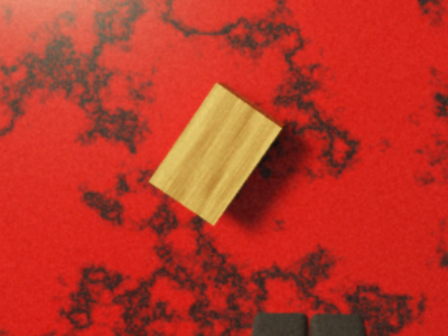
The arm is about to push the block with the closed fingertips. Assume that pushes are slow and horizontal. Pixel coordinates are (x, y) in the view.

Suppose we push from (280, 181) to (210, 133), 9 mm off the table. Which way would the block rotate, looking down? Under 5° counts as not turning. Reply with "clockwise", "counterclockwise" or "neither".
counterclockwise
